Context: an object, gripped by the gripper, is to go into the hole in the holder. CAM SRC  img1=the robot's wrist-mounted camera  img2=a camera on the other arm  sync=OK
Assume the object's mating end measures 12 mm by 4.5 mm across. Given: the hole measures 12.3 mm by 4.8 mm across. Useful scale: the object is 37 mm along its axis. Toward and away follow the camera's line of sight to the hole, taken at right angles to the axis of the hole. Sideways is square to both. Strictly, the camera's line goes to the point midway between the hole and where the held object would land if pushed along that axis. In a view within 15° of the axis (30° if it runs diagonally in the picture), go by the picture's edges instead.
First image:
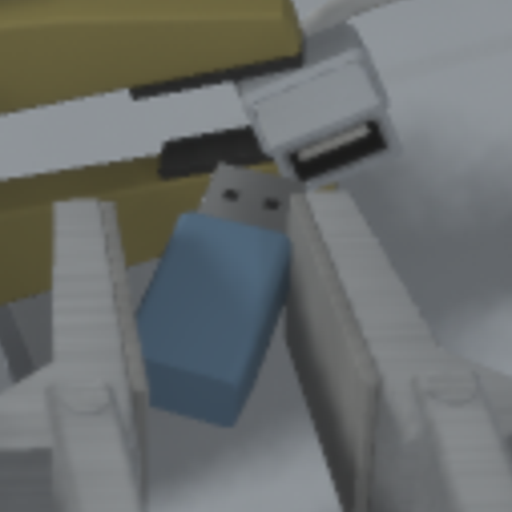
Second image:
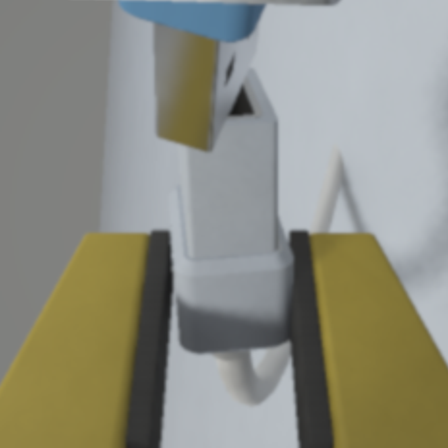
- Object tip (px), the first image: [262, 183]
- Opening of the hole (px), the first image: [337, 151]
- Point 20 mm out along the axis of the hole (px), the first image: [372, 230]
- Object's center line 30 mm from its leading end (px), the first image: [195, 348]
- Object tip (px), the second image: [208, 93]
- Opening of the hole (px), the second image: [221, 94]
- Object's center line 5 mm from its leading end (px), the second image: [211, 45]
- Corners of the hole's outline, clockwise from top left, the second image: [192, 76], [238, 73], [255, 115], [201, 119]
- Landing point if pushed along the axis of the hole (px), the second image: [210, 137]
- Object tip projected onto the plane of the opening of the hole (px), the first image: [257, 169]
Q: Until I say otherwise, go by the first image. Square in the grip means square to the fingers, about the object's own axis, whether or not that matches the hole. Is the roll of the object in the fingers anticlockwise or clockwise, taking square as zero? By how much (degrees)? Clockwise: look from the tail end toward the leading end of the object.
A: Anticlockwise, 3.2 degrees
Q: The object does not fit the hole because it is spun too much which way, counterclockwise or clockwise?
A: clockwise
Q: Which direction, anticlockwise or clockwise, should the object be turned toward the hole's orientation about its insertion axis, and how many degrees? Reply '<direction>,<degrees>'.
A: anticlockwise,23.8
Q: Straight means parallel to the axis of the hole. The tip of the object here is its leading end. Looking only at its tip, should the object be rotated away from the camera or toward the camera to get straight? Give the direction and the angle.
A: Away from the camera, 4.1°
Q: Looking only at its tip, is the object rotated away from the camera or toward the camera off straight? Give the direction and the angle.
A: Toward the camera, 4.1°
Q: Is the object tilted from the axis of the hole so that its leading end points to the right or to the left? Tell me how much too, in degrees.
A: Right, 27.3 degrees
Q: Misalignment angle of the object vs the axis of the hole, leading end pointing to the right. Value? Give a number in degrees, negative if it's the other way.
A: 27.3
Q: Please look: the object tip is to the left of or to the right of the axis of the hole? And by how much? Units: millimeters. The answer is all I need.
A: Left, 10.6 mm
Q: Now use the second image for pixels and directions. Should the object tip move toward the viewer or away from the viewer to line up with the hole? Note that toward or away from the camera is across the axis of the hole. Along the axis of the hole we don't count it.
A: Away
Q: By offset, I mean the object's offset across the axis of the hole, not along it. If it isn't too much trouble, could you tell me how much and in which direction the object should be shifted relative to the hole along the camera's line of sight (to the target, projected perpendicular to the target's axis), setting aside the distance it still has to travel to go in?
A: 10.6 mm away from the camera
